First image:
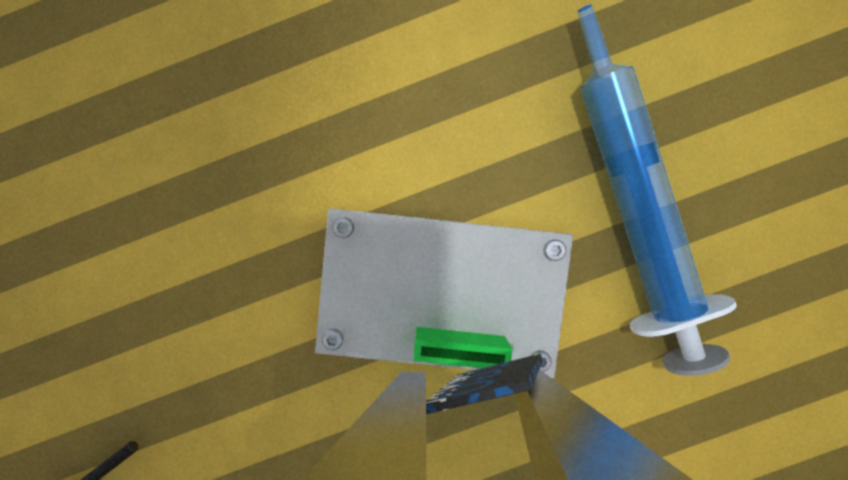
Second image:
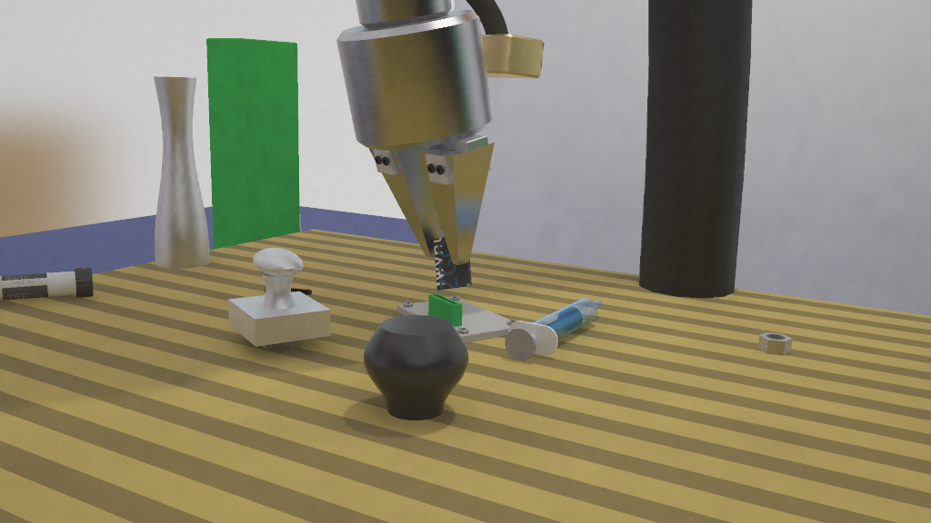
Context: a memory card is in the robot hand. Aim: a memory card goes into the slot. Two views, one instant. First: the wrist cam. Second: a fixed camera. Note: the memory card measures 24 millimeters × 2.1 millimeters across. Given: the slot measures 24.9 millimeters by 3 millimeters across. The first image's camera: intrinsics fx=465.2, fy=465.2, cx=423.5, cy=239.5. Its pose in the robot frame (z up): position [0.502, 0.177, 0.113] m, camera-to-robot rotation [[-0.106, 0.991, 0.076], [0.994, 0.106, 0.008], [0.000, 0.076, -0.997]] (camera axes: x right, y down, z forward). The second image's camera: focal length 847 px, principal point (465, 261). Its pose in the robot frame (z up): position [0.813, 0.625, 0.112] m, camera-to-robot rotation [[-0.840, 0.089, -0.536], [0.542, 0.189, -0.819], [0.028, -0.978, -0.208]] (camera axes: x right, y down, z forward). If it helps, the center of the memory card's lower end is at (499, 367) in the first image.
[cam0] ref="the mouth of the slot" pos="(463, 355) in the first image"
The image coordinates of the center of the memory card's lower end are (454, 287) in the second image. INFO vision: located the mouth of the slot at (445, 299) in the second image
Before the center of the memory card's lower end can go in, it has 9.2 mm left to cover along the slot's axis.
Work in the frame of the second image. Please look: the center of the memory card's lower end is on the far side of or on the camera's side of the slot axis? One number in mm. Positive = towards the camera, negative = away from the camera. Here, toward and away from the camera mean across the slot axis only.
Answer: 7.5

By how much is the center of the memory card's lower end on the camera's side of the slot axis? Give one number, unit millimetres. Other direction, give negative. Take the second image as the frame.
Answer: 7.5

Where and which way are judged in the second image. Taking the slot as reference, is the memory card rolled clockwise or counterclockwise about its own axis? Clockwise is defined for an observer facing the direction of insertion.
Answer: counterclockwise

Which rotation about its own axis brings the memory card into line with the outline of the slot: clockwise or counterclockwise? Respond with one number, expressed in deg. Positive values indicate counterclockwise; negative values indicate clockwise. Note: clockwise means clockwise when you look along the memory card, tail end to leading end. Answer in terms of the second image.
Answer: -25

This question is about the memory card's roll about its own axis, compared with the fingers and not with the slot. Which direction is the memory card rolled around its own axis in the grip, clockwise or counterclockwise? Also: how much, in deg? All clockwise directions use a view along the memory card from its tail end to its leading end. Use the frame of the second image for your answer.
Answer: 18° counterclockwise

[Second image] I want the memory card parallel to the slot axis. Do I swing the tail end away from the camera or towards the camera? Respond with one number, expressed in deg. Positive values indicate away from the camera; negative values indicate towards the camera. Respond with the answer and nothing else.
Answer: -20

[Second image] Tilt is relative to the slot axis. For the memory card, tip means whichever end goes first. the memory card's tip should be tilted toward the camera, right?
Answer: no

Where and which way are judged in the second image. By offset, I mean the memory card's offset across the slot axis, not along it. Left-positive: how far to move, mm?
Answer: 5.4 mm

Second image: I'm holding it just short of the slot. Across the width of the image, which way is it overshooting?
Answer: To the right.

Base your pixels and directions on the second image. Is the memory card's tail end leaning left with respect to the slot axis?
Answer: yes

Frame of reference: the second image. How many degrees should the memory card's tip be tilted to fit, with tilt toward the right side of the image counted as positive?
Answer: -6°
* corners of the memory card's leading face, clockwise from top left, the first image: (457, 374), (540, 353), (543, 360), (460, 381)
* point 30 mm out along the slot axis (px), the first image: (473, 397)
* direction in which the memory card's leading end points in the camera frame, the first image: [0.32, 0.06, 0.94]
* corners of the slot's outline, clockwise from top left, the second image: (432, 295), (437, 294), (458, 303), (453, 304)
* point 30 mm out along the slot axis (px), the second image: (446, 251)
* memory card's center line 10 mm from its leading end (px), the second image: (453, 271)
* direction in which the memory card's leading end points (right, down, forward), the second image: [0.07, 0.99, -0.13]
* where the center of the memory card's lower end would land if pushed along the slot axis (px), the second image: (453, 302)
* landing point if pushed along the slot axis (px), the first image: (494, 356)

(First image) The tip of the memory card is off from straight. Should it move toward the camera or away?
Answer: toward

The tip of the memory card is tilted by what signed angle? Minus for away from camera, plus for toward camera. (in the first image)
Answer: -14°

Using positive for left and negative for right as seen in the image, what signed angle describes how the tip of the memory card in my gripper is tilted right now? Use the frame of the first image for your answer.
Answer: -15°

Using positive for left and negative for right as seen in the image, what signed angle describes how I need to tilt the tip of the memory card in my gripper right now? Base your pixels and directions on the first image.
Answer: 15°
